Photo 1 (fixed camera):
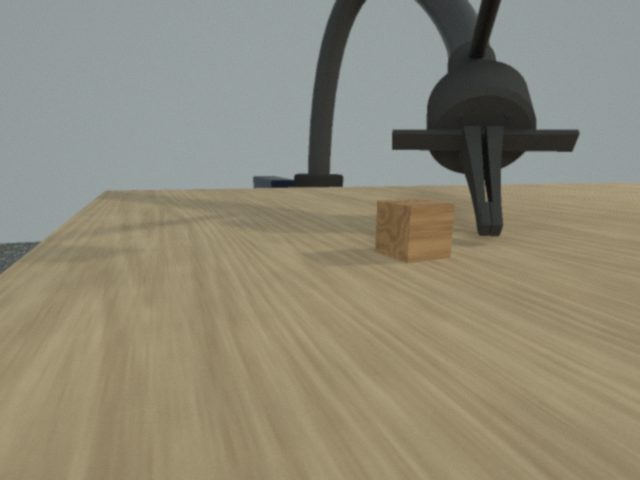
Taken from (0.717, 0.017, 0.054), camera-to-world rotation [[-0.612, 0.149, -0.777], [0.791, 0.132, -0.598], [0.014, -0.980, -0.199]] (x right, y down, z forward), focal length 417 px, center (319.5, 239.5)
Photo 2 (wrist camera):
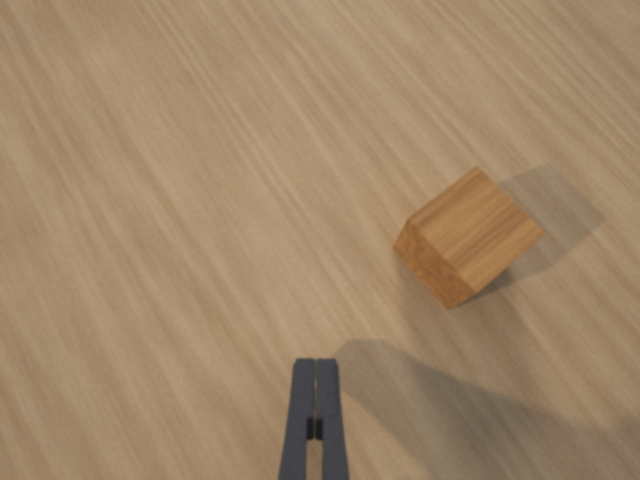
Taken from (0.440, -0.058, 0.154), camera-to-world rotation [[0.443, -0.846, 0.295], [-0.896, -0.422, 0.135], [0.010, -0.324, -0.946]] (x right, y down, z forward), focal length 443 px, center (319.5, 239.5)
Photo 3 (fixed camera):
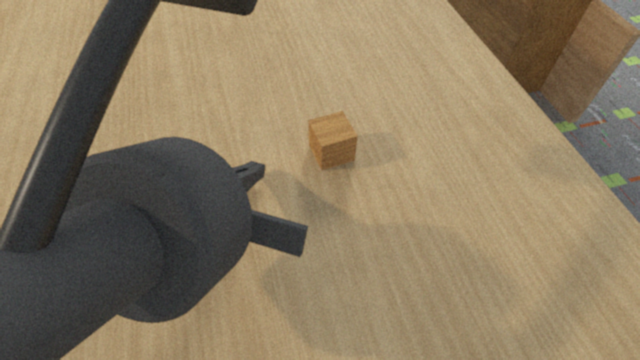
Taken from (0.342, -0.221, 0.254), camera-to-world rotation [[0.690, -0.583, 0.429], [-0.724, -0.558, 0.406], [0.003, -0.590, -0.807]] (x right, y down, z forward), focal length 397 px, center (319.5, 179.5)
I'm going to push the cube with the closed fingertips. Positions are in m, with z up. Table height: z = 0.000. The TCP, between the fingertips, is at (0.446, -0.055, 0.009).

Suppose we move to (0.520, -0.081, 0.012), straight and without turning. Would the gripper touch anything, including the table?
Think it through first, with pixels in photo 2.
Path of the gripper's tip: (315, 369) to (476, 205)
Height above the table: 0.009 m to 0.012 m
After 0.043 m, a finger hits the cube at (428, 265).
Answer: Yes.
